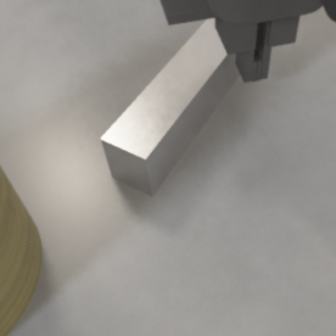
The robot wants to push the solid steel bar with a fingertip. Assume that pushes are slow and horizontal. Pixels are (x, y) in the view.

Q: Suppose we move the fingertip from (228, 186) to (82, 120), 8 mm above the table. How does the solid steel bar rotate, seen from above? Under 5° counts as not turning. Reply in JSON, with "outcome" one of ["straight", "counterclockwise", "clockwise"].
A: {"outcome": "clockwise"}
